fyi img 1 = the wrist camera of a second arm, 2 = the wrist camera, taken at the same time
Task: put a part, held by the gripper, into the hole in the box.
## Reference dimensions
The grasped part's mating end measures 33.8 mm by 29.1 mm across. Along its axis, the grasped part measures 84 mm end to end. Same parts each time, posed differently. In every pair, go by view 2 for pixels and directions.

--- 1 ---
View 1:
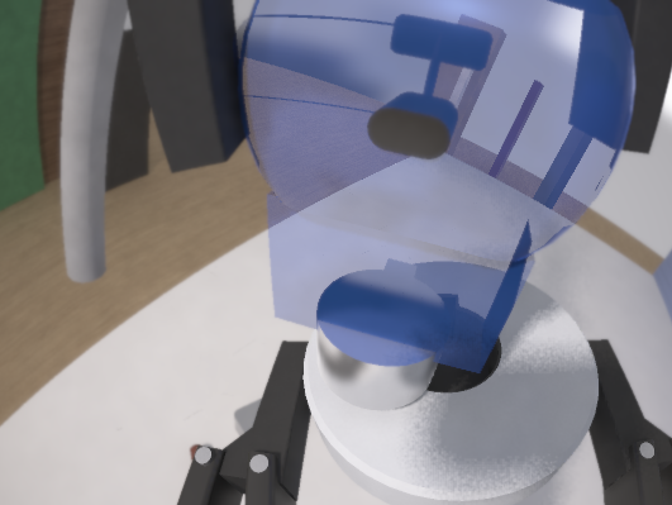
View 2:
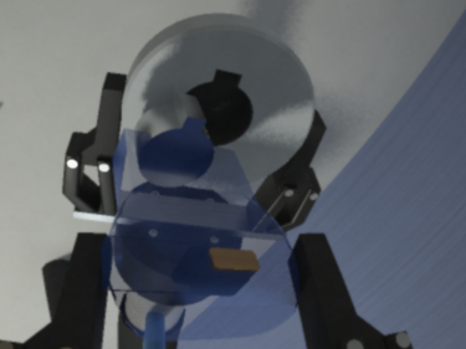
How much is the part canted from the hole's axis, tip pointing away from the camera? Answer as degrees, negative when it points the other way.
-3
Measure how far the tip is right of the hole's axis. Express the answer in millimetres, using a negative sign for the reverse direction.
-20

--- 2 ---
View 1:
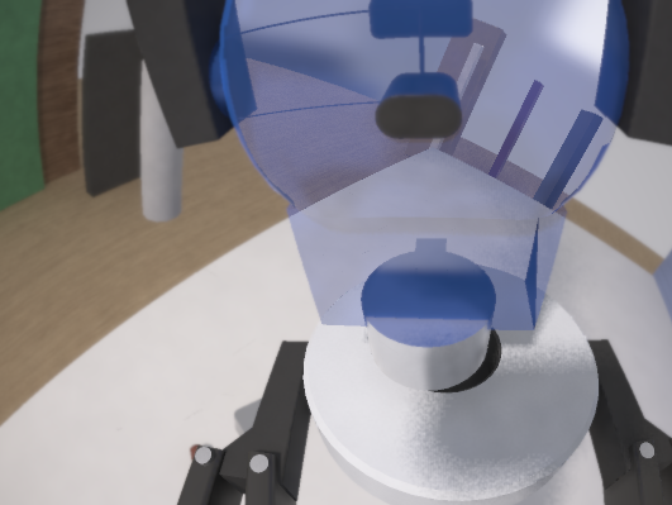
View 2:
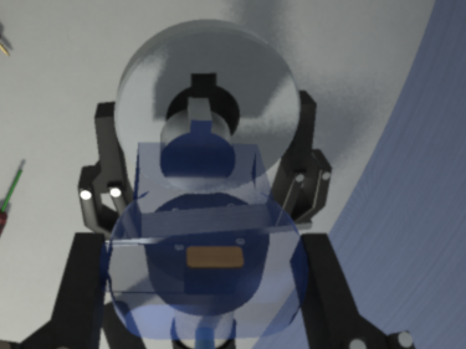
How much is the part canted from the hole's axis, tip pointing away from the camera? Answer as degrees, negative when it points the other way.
-3
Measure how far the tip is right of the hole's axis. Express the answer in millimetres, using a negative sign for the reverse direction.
-5

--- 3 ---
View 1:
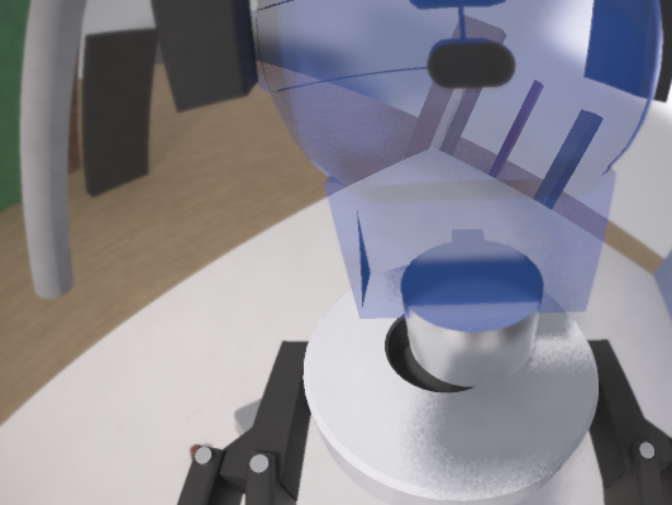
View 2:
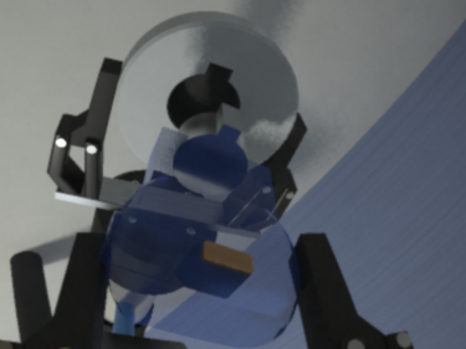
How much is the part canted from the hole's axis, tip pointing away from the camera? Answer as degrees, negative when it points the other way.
3
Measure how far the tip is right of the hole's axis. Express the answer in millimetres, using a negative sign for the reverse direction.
1

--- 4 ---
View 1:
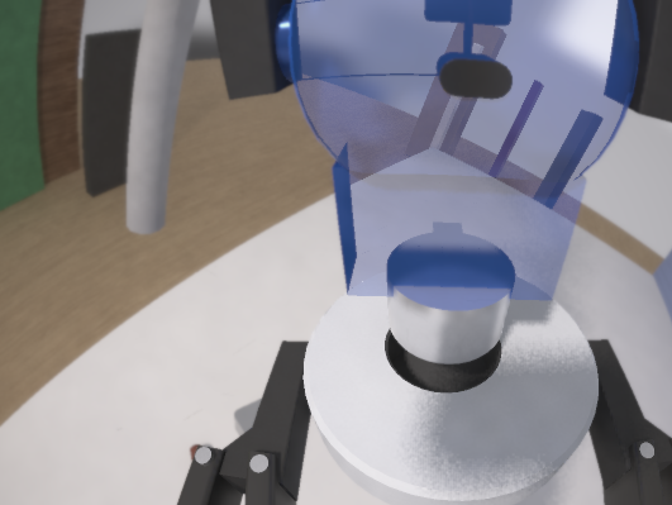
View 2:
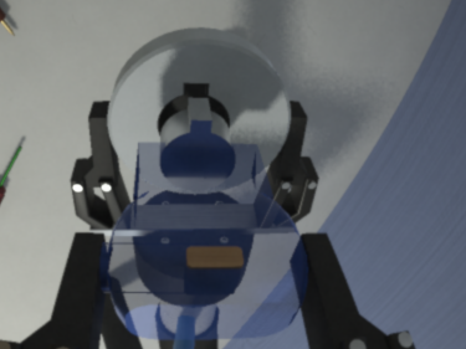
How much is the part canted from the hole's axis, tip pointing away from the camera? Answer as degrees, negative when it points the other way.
0
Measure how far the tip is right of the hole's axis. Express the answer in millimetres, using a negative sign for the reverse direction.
0

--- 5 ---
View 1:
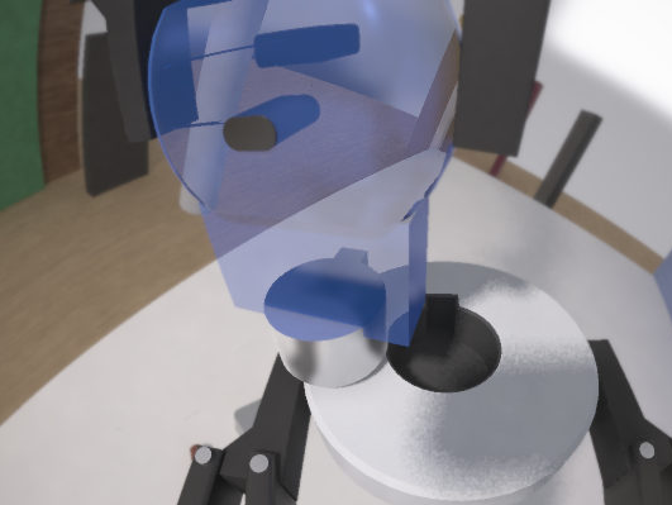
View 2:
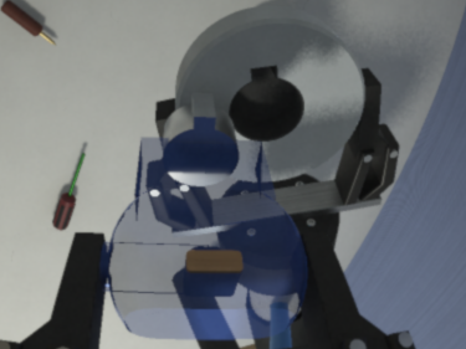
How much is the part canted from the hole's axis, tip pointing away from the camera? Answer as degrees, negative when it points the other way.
0
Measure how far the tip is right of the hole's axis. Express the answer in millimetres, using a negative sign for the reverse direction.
-29
